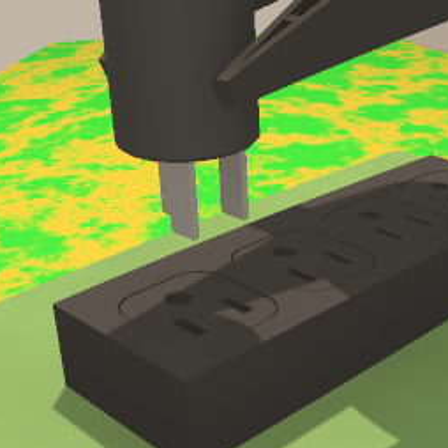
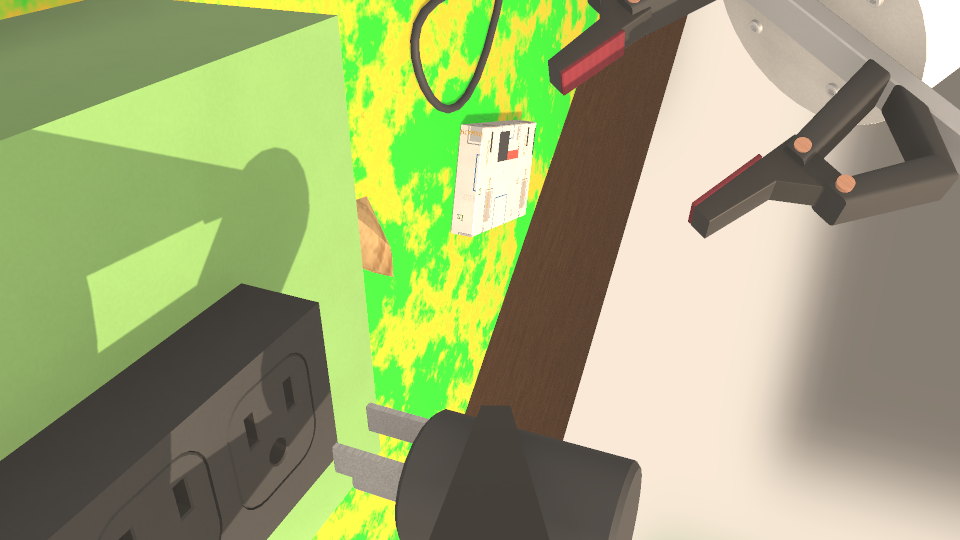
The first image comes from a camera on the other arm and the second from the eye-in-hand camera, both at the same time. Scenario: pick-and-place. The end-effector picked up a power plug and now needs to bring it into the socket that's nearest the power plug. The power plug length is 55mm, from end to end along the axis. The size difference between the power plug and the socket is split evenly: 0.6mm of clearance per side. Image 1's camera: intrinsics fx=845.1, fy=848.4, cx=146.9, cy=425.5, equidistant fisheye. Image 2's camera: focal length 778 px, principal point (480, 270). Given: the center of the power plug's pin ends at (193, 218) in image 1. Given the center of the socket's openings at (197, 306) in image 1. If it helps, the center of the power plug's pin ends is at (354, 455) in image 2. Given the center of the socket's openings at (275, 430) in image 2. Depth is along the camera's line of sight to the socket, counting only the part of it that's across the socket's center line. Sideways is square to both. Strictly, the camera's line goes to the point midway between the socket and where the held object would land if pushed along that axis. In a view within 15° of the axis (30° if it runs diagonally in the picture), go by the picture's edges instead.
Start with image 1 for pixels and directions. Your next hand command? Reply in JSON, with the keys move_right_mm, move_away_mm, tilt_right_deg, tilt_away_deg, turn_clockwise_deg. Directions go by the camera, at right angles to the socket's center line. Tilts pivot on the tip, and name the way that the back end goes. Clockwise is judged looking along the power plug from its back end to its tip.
{"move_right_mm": -0.4, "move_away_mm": 0.2, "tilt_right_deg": 0, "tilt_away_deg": 1, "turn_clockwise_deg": 0}
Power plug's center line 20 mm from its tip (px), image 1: (186, 121)
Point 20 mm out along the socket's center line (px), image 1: (191, 216)
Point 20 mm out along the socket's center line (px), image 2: (356, 456)
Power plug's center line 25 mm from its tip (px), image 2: (467, 490)
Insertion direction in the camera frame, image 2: [-0.92, -0.19, 0.35]
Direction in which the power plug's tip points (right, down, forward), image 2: [-0.92, -0.18, 0.35]
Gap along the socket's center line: 19.5 mm
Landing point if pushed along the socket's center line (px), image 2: (274, 429)
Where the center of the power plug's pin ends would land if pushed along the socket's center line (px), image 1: (199, 306)
